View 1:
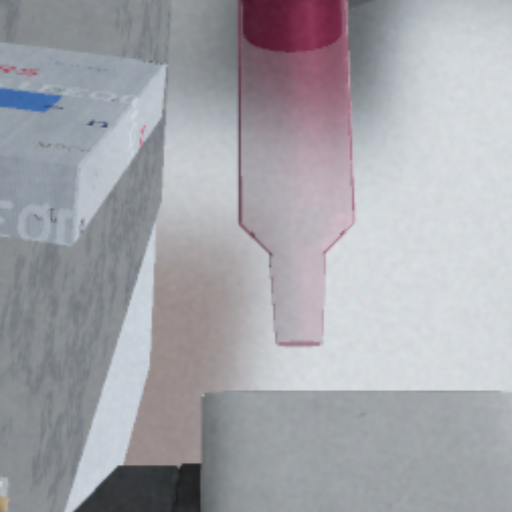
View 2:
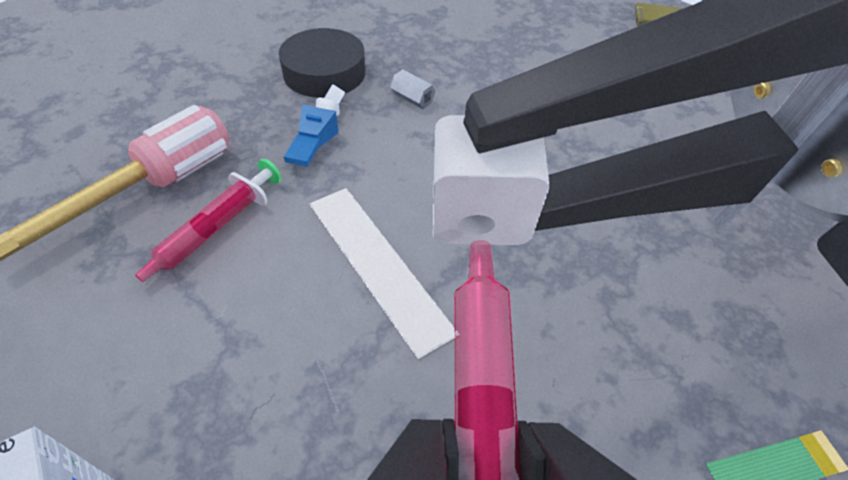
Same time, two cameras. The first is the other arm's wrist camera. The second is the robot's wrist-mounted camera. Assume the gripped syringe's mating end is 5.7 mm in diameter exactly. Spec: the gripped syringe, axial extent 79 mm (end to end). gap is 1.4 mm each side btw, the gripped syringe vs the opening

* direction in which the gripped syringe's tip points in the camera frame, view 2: [0.03, -0.86, 0.51]
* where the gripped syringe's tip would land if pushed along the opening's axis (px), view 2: (479, 224)
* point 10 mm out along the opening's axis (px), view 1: (294, 297)
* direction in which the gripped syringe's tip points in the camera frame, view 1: [0.00, 0.94, -0.33]
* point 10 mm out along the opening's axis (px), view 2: (477, 264)
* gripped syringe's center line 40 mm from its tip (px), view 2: (486, 433)
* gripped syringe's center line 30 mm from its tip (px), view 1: (293, 55)
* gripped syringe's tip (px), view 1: (299, 344)
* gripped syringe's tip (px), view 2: (480, 245)
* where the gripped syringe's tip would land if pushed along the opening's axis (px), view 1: (300, 402)
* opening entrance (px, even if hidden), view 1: (296, 403)
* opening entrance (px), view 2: (476, 225)
